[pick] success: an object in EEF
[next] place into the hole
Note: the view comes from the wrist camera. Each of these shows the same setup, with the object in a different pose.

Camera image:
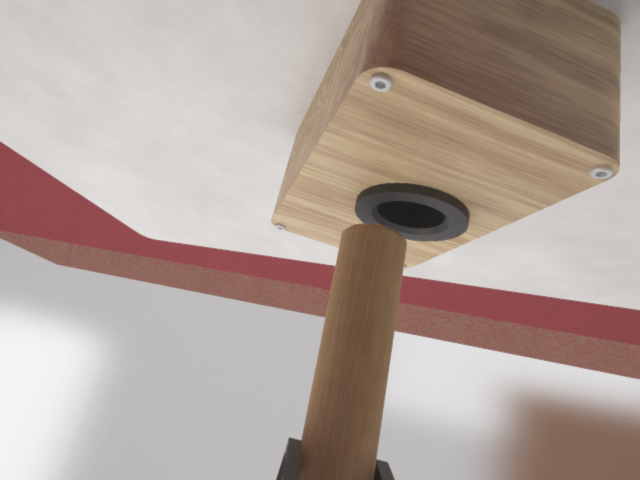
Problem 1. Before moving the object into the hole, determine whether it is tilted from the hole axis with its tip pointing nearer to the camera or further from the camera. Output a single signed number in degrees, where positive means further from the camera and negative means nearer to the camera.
-0.3

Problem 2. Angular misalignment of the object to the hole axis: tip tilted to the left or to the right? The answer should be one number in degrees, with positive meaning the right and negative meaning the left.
-1.9
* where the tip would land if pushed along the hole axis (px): (379, 213)

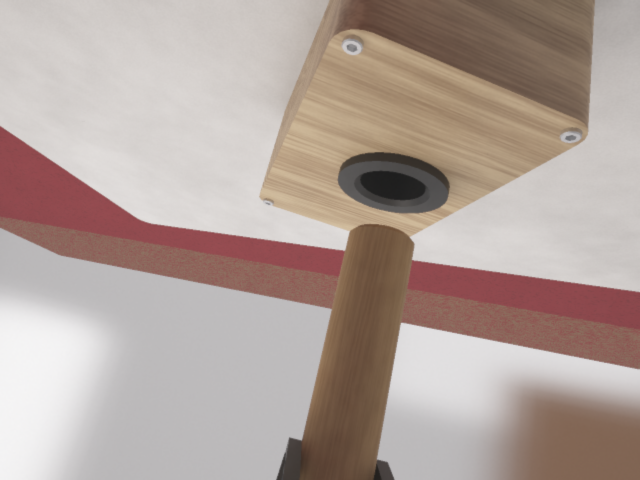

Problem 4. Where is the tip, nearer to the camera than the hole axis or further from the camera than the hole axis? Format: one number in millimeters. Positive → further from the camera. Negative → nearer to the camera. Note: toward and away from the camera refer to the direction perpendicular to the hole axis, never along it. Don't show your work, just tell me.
0.0

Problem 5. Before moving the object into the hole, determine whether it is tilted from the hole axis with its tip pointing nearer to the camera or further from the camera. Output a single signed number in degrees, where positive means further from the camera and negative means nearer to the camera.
0.0

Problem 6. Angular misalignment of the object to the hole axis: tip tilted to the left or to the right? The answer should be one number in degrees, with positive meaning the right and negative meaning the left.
0.0
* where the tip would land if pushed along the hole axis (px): (391, 189)

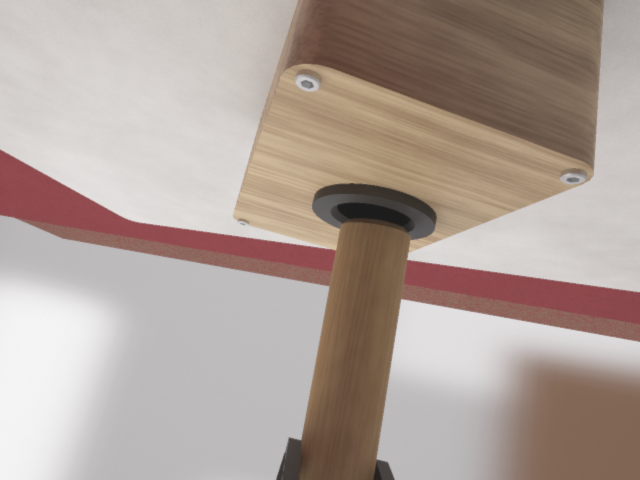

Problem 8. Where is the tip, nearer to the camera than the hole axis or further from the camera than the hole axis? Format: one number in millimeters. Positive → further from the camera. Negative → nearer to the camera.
2.4

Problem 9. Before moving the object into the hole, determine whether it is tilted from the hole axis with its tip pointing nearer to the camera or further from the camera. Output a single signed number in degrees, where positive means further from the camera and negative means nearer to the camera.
-5.6

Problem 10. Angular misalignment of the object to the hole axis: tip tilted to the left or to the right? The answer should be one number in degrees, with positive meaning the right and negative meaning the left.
-1.4
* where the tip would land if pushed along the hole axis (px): (376, 222)

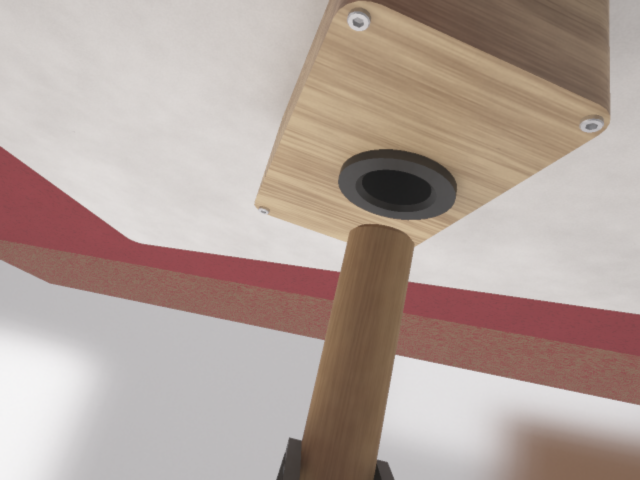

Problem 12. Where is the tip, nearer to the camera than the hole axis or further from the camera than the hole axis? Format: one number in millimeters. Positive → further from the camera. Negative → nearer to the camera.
9.8

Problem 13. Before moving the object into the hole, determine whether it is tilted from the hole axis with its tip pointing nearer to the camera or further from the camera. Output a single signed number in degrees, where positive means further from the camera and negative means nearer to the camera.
-4.0

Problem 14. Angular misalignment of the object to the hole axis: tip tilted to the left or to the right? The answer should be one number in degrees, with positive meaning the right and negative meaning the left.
0.0
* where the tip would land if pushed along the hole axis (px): (388, 204)

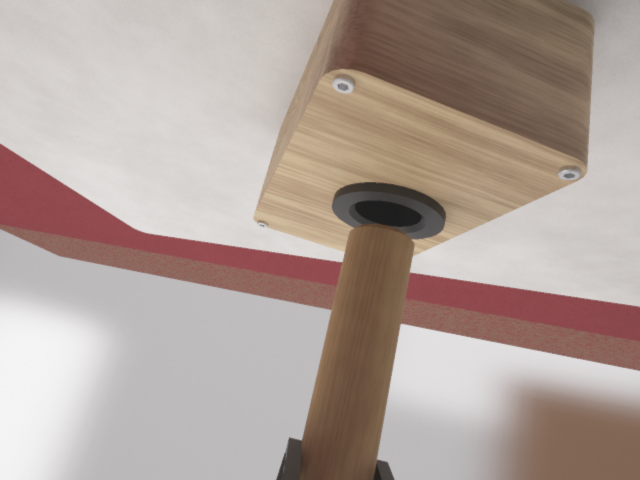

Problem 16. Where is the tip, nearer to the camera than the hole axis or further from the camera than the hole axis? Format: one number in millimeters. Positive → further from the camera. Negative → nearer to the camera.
0.0

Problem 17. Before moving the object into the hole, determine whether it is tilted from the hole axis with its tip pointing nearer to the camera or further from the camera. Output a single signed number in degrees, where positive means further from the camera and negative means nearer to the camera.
0.0

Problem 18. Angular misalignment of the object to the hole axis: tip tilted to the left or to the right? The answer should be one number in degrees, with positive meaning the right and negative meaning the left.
0.0
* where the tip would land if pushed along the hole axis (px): (385, 217)

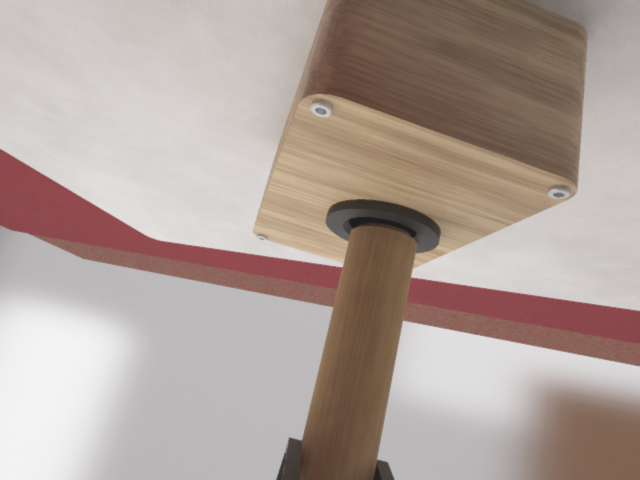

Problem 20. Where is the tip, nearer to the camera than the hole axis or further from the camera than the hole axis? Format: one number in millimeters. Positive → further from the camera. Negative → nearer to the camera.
-2.0

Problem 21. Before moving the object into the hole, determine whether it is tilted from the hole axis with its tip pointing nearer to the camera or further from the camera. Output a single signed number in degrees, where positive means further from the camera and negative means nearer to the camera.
-0.8

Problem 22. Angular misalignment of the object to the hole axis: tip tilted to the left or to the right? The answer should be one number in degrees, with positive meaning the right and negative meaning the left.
0.3
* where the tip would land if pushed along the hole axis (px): (385, 232)

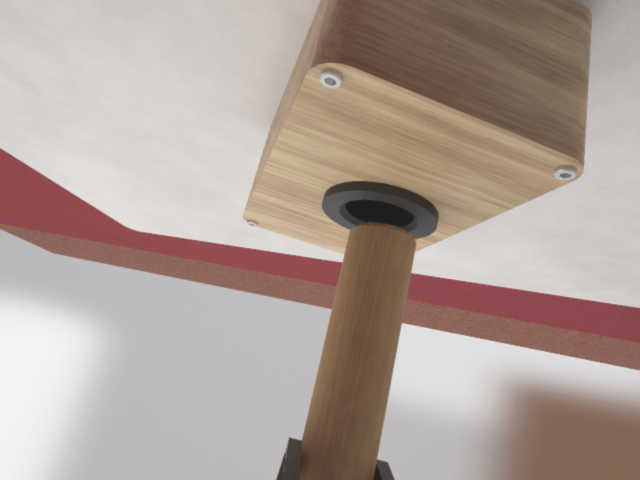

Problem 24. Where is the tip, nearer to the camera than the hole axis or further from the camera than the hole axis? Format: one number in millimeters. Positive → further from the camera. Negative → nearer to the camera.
1.0

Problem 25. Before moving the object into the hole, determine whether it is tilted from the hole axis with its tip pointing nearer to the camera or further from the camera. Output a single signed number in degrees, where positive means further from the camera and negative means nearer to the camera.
-2.4

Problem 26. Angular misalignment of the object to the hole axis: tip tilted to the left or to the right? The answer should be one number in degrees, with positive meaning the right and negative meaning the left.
0.2
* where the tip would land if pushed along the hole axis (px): (386, 220)

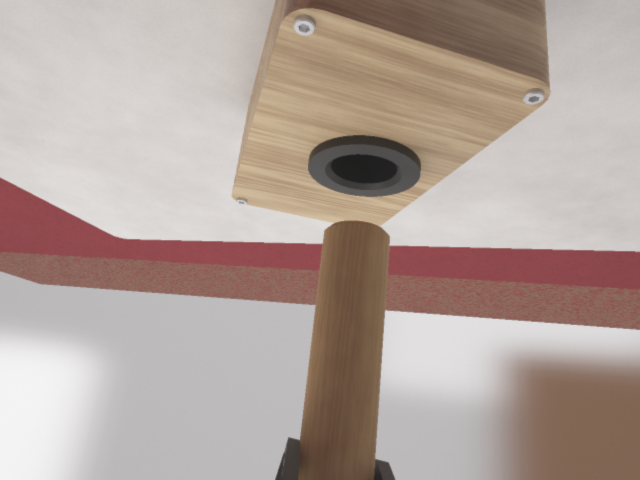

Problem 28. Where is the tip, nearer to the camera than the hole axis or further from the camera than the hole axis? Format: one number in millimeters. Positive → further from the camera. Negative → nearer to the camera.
3.6

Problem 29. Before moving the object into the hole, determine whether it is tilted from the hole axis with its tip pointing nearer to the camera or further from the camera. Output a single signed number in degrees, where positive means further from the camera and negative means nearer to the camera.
0.0

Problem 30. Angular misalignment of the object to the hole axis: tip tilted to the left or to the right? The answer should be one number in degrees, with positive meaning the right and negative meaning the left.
0.0
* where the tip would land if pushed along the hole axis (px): (362, 177)
